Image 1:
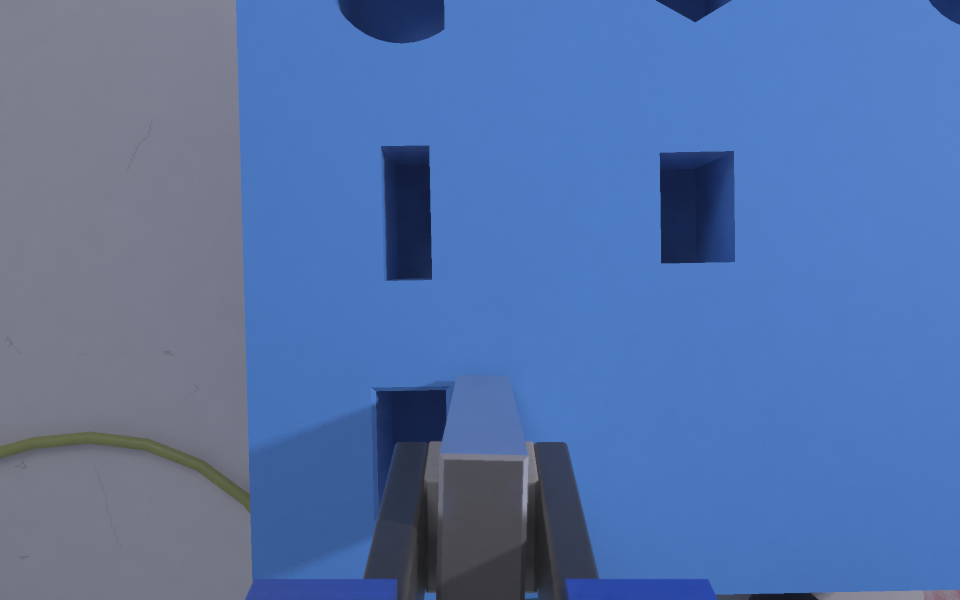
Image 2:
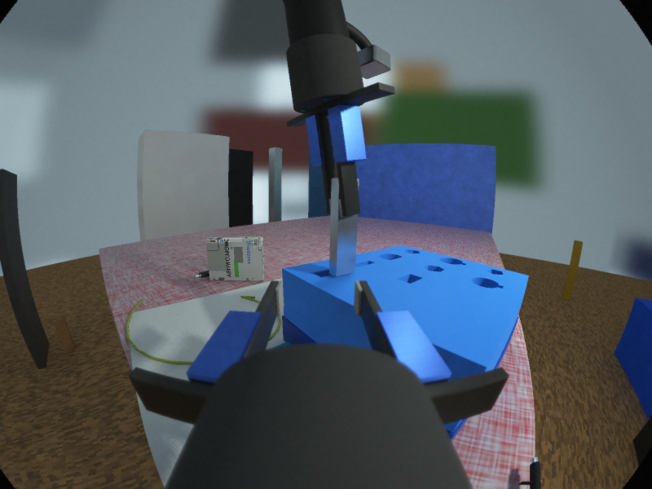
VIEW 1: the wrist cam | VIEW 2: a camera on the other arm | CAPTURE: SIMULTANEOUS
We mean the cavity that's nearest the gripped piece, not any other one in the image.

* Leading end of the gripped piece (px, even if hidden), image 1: (481, 429)
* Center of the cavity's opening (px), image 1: (412, 454)
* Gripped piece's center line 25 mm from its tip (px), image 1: (481, 450)
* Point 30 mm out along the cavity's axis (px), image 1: (400, 484)
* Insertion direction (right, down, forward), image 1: [0.00, -0.03, 1.00]
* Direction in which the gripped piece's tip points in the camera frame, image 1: [0.00, -0.03, 1.00]
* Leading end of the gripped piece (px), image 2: (342, 273)
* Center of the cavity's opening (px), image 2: (327, 272)
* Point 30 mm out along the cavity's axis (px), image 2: (328, 242)
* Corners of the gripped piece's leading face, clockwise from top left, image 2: (329, 273), (347, 270), (354, 272), (336, 276)
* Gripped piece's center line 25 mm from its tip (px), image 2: (343, 247)
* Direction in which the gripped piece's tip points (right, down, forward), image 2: [-0.02, 0.98, 0.21]
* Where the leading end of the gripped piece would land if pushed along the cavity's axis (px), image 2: (342, 275)
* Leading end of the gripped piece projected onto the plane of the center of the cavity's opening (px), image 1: (481, 427)
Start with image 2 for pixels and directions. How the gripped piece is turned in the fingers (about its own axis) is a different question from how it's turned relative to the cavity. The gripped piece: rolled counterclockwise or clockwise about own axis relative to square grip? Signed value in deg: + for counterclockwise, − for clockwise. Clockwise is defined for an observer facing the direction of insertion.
-1
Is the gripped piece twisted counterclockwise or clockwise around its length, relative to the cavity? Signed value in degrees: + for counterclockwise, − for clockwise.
-3
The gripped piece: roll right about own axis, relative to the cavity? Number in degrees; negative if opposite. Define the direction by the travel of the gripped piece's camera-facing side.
-3
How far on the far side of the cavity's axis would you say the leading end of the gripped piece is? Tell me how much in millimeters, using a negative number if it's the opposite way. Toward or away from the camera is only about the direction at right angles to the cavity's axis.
-7.9
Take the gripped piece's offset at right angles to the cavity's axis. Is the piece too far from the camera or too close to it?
Too close to the camera, by 7.9 mm.
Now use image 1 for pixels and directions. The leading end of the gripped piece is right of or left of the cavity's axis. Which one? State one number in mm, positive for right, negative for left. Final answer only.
15.1
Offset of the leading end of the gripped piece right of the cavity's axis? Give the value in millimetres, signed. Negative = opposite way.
15.1
